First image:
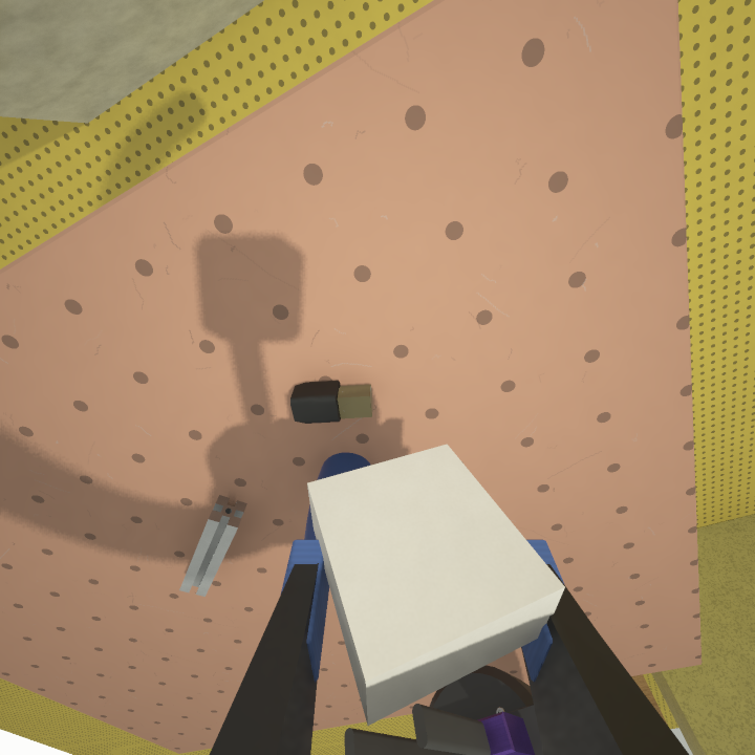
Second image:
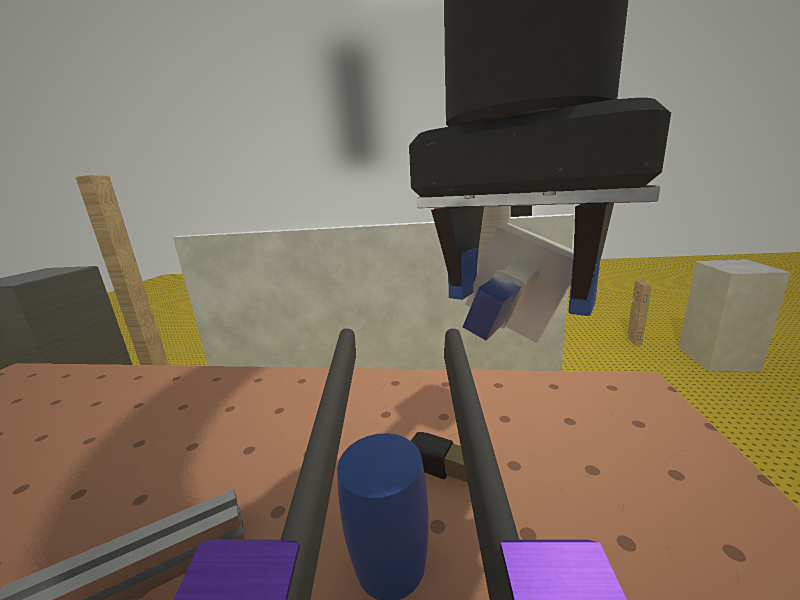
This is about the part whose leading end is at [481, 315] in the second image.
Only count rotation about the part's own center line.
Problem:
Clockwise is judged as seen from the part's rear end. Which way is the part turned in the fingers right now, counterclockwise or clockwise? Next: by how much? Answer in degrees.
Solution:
counterclockwise, 22°
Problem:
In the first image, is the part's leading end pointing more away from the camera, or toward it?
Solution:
away
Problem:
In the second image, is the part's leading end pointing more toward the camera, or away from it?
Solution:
toward
